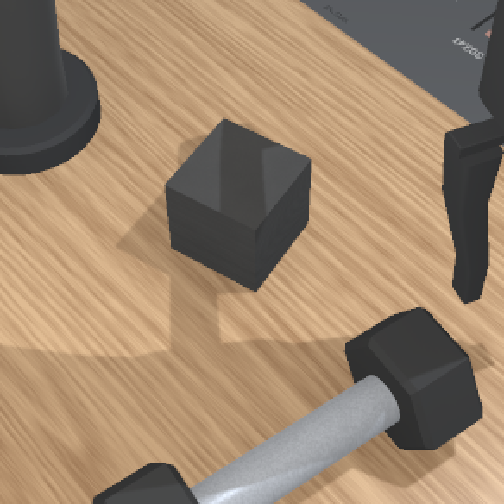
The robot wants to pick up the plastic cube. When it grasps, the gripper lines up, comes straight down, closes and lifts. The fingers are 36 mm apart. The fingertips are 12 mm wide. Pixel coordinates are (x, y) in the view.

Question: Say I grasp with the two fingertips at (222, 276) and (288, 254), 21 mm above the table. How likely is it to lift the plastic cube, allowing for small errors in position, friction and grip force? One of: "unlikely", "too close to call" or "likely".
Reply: unlikely
